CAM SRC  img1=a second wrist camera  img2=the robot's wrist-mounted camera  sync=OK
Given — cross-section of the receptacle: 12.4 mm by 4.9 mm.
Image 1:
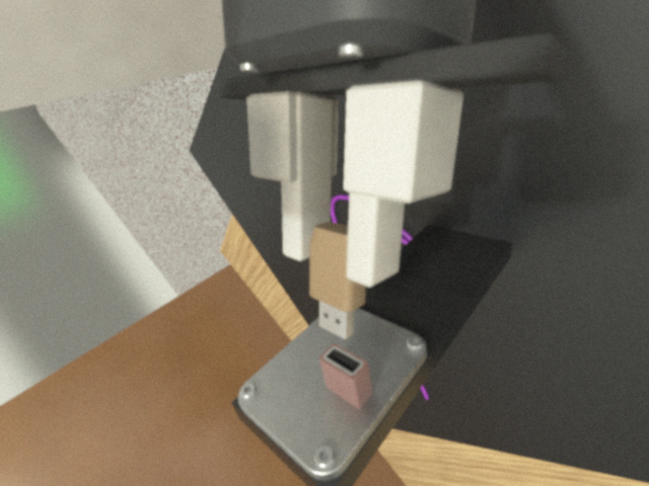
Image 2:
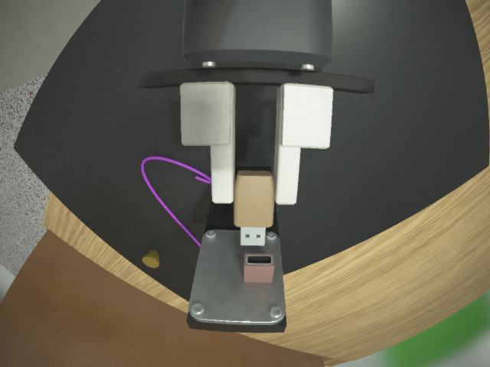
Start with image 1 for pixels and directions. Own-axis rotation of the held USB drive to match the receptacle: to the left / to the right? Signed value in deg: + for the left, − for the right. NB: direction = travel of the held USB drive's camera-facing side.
0
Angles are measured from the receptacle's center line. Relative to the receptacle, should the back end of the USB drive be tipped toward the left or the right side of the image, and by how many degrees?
Toward the left side, 12 degrees
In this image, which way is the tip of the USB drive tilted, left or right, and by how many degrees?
Left, 12 degrees
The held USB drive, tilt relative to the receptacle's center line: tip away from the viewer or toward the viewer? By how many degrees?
10° toward
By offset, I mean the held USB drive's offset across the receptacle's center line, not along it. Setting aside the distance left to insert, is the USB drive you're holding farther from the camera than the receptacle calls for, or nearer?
Farther
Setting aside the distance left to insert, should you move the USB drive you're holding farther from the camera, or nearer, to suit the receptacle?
Nearer
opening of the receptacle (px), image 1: (343, 360)
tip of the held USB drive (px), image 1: (335, 330)
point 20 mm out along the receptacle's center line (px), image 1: (334, 317)
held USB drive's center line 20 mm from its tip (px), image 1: (337, 277)
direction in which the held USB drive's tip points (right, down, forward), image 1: [-0.01, 0.95, 0.32]
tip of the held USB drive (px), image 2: (252, 243)
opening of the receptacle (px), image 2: (259, 259)
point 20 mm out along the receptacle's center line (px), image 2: (261, 233)
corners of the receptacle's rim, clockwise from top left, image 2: (247, 255), (270, 256), (271, 263), (247, 263)
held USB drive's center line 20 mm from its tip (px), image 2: (253, 207)
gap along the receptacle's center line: 10 mm
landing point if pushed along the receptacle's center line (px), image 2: (251, 255)
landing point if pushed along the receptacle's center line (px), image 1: (339, 349)
